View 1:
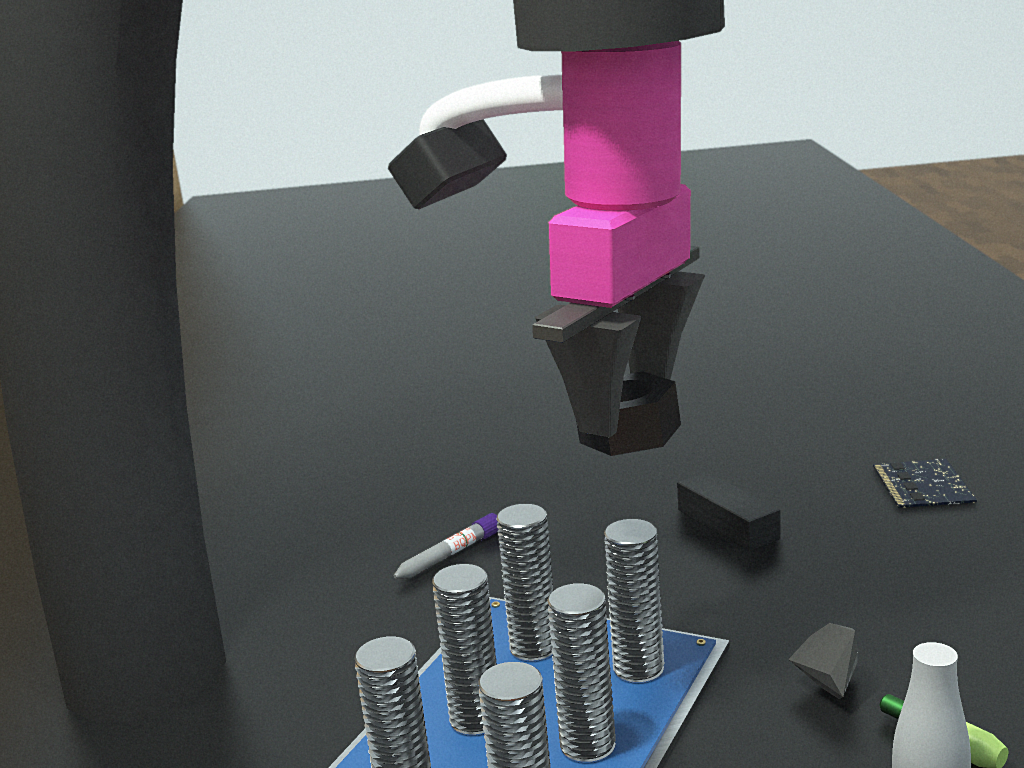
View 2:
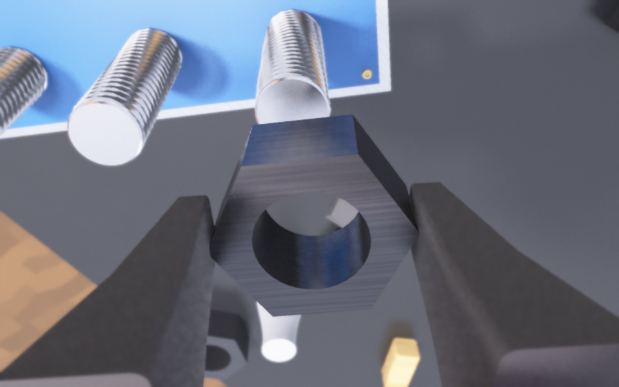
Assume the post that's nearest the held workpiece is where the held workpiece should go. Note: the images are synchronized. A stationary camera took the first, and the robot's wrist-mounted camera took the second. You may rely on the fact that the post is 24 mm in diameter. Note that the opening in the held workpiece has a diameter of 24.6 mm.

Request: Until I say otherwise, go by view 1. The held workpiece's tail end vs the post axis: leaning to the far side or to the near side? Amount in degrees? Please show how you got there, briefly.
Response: If it were straight, the held workpiece would be seen about 67° from end-on
It's seen about 67° from end-on
Its tail end leans 67 - 67 = 0°
Final answer: 0 degrees
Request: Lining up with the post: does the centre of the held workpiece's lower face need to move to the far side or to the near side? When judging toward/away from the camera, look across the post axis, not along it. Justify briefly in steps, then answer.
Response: View 1: leading end at [630, 434], post at [630, 530]
View 2: leading end at [312, 193], post at [292, 112]
Let g be the gap along the axis, d the offset away from view 1's camera, and s the offset to the right in view 1
s ≈ 2.6 mm
In view 1 it looks 40.9 mm out along the axis: 0.88 g + 0.47 d = 40.9
In view 2 it looks 5.1 mm across the axis (right is positive): 0.85 d + 0.52 s = 5.1
Solving: g = 44.1 mm, d = 4.4 mm
Final answer: Near side
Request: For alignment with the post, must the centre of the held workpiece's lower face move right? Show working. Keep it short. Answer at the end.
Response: Leading end at [630, 434], post at [630, 530]
Gap along the axis ≈ 43.9 mm
Pushed straight on, it lands at [635, 525]
Its miss has a component of 5.9 px right
Scale that way ≈ 2.27 px/mm
Offset = 5.9 / 2.27 = 2.6 mm
Final answer: No
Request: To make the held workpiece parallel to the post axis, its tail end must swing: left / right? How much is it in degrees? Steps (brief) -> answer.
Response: Leading end at [630, 434]
20 mm back along its center line: [624, 391]
If it were straight, that would be at [628, 391]
The difference has a component of 3.9 px left
At about 2.36 px/mm, that's 3.9 / 2.36 = 1.7 mm
Its tail end leans asin(1.7 / 20) = 5° that way, so its leading end points right
Final answer: Right, 5 degrees
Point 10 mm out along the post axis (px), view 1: [629, 509]
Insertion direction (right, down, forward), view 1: [0.09, 0.93, 0.35]
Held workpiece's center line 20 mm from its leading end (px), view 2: [311, 242]
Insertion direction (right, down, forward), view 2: [-0.02, -0.56, 0.82]
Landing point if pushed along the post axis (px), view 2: [308, 112]
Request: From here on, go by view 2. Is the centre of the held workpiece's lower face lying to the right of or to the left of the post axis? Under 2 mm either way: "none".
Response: Right
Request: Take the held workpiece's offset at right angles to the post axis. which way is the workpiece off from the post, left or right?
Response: right
